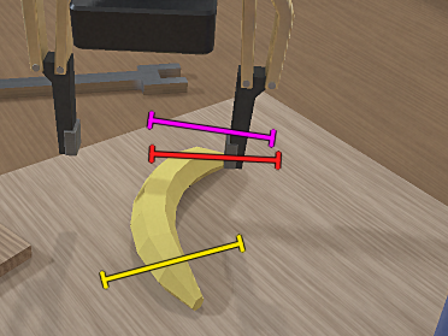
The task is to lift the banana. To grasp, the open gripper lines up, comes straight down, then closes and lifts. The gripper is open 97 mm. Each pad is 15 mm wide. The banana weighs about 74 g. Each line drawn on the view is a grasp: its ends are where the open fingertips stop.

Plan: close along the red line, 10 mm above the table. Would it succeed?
No.
